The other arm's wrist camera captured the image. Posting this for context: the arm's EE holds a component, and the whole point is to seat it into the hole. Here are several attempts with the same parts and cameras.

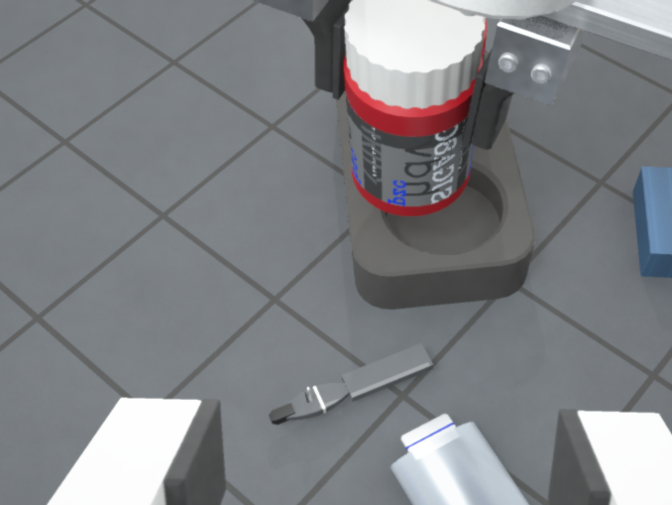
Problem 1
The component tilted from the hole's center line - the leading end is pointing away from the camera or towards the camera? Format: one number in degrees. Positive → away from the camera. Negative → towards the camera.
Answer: 2

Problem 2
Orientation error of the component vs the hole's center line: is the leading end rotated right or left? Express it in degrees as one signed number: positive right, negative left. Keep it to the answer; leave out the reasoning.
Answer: -1
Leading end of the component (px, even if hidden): (410, 172)

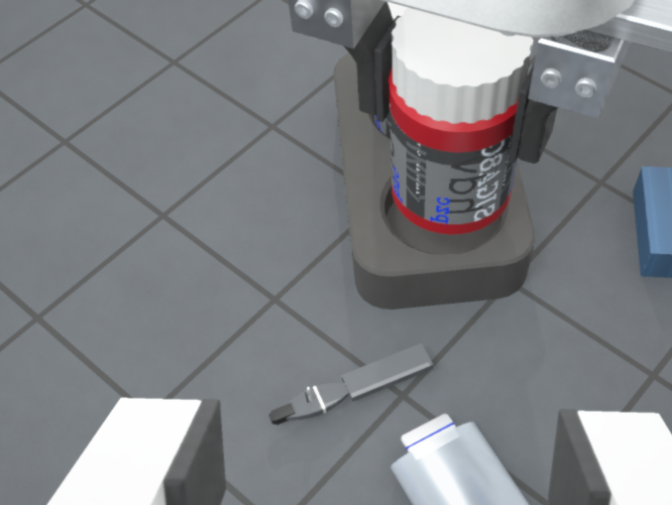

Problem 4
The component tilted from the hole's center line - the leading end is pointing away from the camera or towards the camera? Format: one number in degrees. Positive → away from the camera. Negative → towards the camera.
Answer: 0

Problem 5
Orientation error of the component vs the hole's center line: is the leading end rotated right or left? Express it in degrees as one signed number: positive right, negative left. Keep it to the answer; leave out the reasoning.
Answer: 0
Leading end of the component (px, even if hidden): (450, 191)

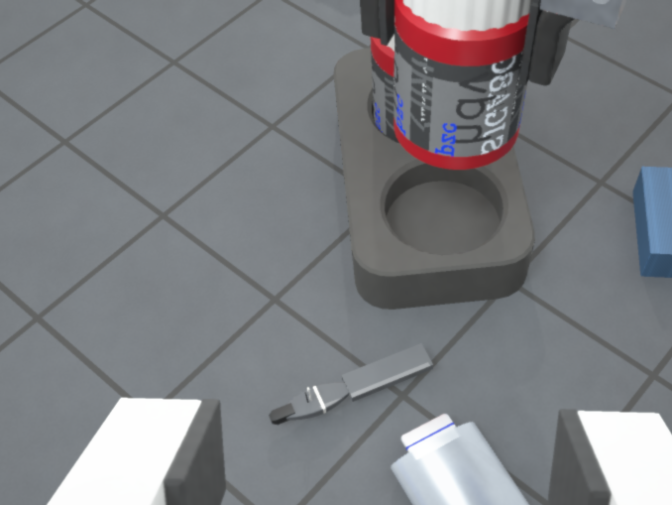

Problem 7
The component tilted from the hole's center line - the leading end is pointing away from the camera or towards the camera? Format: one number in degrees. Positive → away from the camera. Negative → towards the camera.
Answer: -4

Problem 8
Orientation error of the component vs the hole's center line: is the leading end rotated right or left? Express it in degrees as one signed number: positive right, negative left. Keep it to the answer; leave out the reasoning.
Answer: -1
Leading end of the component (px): (455, 130)

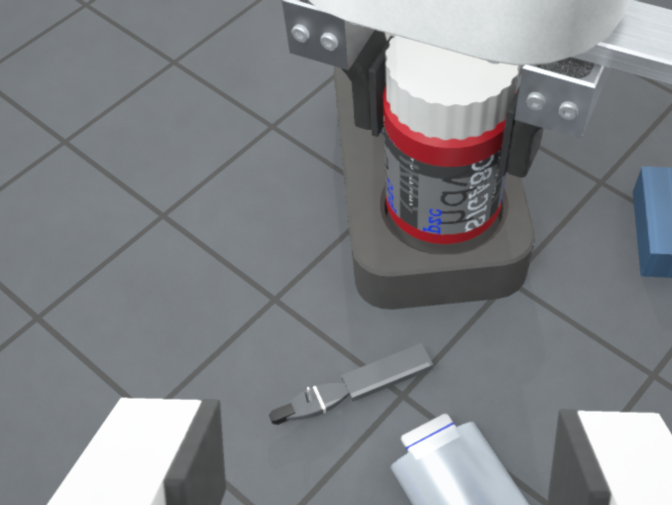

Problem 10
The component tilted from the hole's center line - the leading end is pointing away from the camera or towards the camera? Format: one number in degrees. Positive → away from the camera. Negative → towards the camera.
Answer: 0

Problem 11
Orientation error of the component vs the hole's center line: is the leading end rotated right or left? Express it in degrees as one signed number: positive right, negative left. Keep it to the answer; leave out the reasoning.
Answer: 0
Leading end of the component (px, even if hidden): (443, 201)

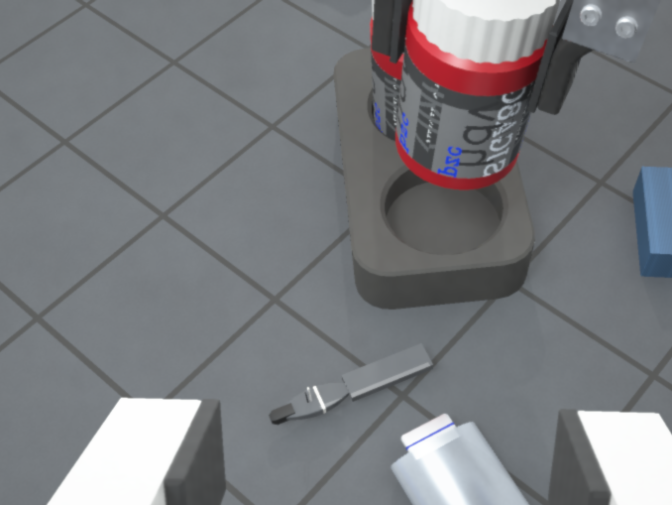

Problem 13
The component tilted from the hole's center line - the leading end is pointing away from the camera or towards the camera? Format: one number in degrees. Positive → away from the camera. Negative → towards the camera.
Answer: -1

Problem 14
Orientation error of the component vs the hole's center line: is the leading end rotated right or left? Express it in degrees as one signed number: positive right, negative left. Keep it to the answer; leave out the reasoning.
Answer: -5
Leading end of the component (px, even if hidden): (456, 146)

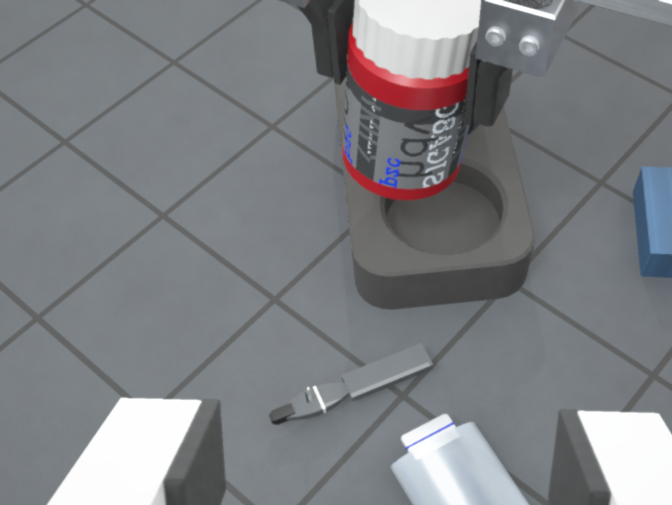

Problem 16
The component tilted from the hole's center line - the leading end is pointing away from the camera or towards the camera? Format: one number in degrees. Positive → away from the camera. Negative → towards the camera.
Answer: -2

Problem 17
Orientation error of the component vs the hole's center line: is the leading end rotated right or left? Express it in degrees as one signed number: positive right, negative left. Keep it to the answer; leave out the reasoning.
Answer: -6
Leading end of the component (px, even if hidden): (400, 159)

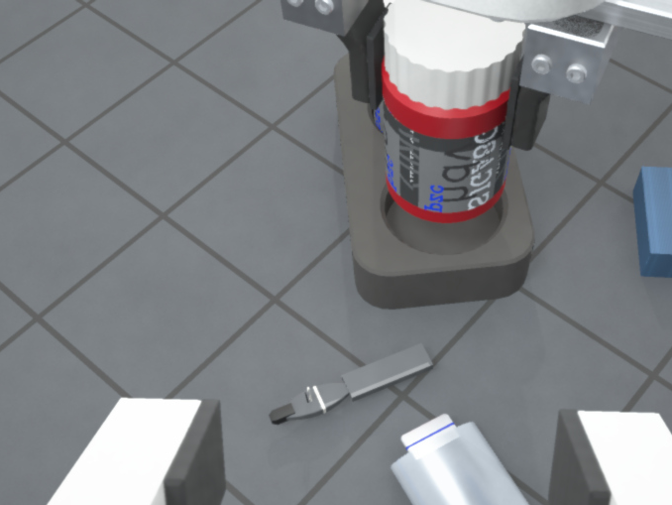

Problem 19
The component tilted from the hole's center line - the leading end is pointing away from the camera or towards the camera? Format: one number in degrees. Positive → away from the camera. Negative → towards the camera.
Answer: 0

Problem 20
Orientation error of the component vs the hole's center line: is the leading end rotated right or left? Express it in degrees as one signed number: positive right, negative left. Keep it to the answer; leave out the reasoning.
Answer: 0
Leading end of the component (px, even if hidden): (445, 180)
